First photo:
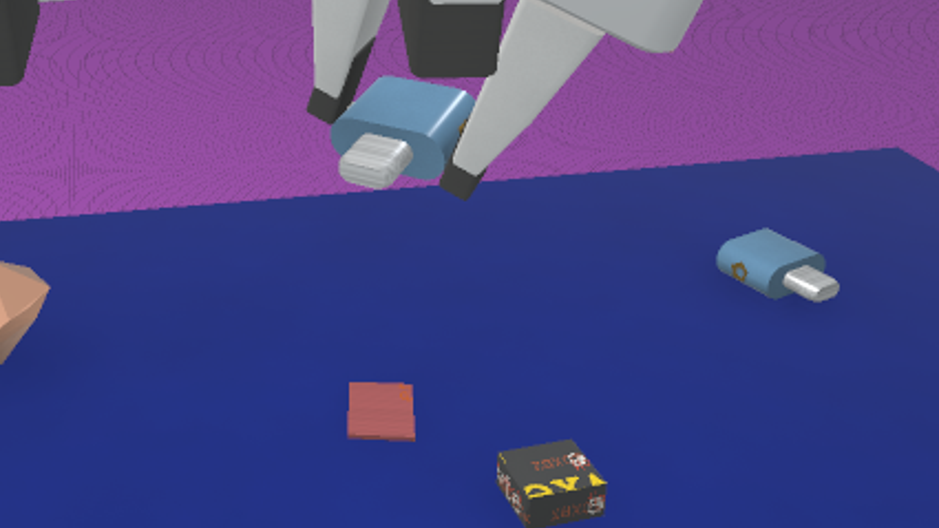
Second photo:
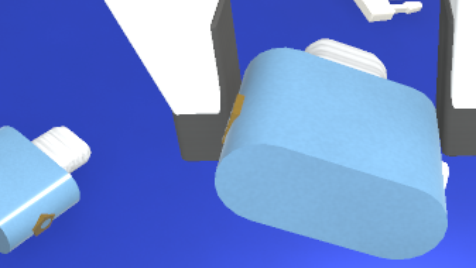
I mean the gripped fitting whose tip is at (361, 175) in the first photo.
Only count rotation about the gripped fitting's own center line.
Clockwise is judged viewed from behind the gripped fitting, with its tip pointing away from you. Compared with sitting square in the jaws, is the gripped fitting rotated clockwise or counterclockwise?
clockwise

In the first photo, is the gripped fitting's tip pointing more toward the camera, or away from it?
toward

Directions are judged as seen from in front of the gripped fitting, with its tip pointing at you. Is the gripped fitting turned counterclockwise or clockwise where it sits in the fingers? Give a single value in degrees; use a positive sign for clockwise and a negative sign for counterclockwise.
-22

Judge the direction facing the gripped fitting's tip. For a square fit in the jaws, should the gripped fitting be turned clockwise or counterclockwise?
clockwise

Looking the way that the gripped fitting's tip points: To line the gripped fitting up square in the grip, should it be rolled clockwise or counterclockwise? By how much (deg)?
counterclockwise, 22°
